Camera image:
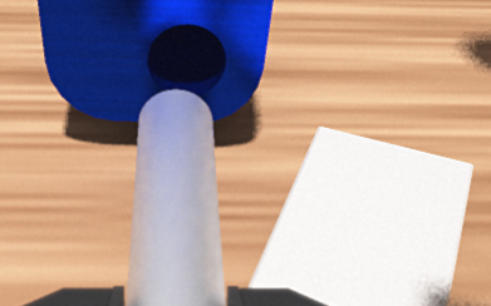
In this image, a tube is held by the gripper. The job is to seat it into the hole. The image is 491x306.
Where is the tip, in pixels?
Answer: (175, 124)
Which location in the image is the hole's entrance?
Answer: (186, 62)
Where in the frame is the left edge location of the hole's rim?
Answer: (147, 62)
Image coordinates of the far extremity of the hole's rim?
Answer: (186, 97)
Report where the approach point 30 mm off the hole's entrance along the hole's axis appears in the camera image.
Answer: (187, 176)
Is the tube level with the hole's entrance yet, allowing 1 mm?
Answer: no
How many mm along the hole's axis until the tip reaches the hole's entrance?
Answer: 11 mm
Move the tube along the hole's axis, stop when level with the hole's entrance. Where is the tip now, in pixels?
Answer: (176, 85)
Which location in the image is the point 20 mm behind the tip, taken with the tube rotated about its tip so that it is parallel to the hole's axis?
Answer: (174, 206)
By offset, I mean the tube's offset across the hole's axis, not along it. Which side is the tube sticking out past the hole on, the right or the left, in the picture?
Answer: left
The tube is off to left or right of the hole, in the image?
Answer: Left
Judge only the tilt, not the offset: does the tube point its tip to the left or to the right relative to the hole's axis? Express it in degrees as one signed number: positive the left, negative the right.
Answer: +0.4
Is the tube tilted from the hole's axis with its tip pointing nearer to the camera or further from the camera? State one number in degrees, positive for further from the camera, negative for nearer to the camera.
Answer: +4.5
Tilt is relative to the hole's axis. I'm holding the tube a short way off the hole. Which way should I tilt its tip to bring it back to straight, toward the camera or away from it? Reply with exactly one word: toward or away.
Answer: toward
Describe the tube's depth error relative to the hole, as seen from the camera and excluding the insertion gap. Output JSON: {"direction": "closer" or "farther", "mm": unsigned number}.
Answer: {"direction": "farther", "mm": 4}
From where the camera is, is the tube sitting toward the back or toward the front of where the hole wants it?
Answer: back
